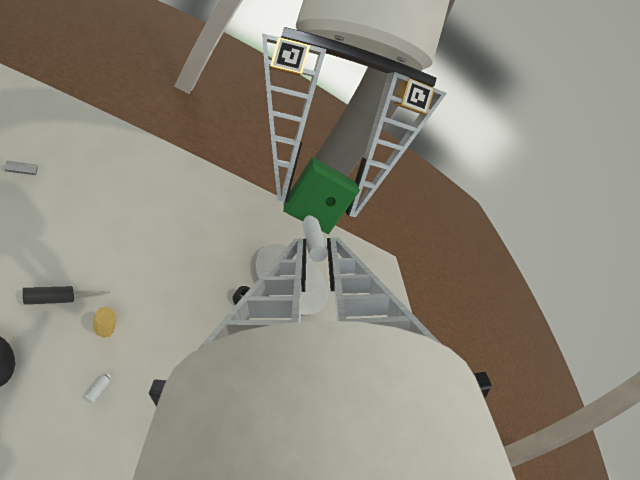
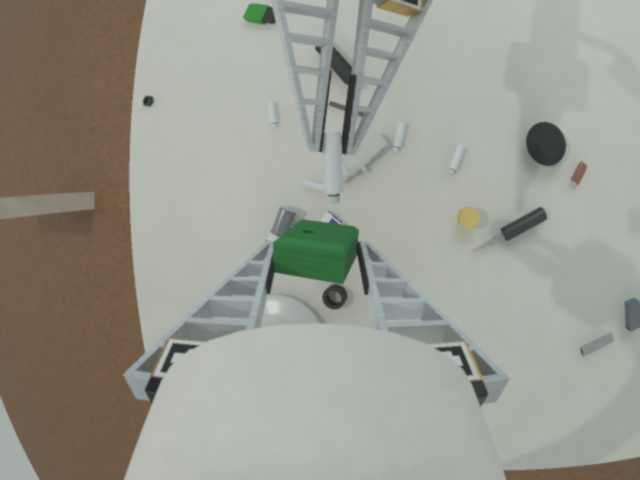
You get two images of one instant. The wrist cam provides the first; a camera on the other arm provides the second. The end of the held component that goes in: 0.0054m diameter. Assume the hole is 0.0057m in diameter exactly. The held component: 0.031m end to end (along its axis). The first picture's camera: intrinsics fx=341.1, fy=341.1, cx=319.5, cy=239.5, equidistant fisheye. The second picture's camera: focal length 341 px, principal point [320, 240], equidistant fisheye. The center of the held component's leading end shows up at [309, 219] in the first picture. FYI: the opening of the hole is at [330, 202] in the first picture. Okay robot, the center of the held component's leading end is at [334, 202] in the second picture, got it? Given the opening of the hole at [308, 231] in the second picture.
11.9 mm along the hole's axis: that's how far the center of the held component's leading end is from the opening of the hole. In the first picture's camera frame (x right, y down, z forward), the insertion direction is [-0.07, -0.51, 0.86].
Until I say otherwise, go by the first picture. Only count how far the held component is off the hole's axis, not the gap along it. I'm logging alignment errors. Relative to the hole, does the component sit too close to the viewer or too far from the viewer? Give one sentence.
It sits too far from the viewer.
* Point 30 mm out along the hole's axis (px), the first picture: [336, 228]
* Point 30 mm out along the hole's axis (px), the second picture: [312, 162]
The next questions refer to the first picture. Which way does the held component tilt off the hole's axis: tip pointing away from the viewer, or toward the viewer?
Toward
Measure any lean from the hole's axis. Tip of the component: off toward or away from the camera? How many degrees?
Toward, 4°
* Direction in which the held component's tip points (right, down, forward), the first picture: [-0.17, -0.55, 0.82]
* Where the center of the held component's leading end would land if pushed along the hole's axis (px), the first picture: [308, 209]
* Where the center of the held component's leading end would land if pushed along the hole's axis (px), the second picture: [332, 227]
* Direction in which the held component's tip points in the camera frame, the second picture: [0.05, 0.95, 0.31]
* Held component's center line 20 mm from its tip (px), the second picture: [332, 157]
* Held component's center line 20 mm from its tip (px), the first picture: [314, 240]
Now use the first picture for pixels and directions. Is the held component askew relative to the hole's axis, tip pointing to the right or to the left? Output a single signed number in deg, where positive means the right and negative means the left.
-5
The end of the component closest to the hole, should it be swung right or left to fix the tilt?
It should be swung right.
